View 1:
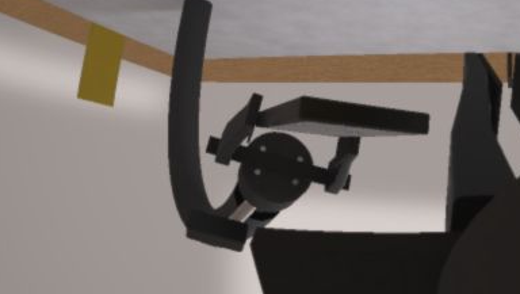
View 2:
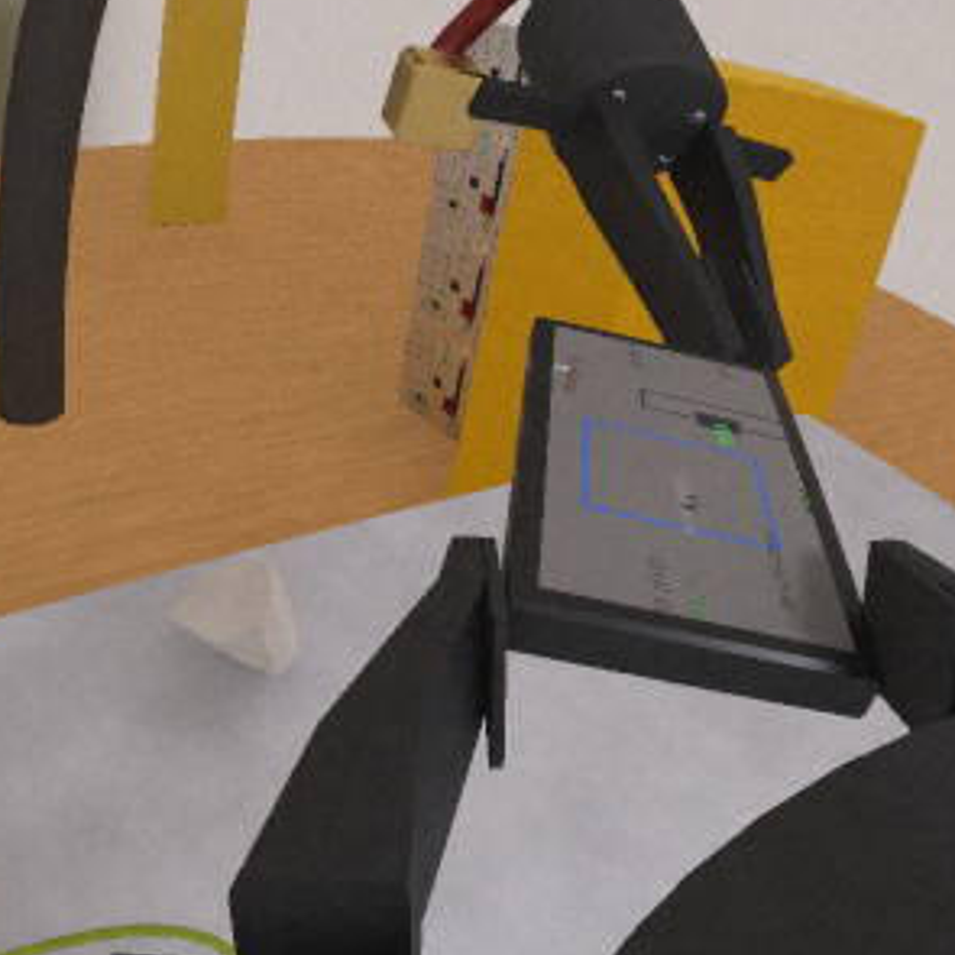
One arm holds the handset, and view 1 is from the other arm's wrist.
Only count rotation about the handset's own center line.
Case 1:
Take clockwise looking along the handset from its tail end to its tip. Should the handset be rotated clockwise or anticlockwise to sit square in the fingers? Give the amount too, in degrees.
anticlockwise, 9 degrees
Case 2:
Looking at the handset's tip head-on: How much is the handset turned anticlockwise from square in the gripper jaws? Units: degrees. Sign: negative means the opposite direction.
9
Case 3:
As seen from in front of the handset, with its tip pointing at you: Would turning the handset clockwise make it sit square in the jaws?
yes
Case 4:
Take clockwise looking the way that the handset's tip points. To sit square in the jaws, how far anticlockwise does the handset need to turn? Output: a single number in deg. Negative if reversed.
9
